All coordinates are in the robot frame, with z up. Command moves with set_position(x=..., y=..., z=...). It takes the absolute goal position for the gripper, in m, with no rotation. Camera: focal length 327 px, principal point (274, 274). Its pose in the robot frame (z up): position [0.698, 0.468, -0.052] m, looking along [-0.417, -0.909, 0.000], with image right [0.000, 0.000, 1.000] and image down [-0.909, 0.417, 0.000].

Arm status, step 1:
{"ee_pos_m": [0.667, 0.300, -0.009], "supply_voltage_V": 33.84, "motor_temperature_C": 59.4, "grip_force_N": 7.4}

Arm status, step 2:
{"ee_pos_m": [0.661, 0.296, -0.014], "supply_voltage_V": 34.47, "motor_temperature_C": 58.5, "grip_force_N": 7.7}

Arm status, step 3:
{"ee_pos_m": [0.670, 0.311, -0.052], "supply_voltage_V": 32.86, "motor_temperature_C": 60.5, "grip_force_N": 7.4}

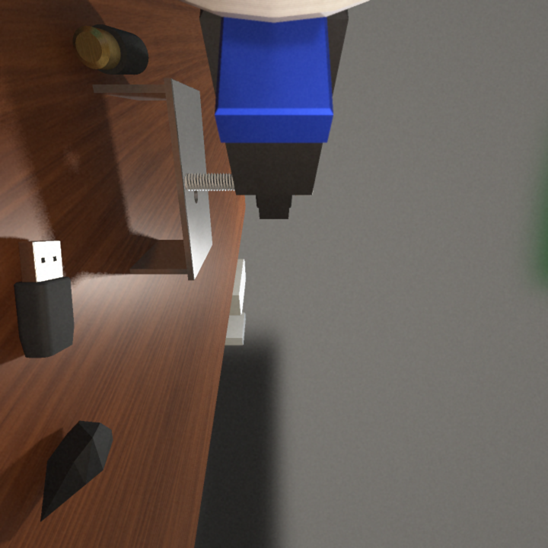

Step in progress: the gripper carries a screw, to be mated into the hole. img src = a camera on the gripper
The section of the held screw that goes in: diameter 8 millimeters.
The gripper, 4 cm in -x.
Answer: set_position(x=0.630, y=0.311, z=-0.052)

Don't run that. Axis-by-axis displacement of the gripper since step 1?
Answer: [0.003, 0.011, -0.043]
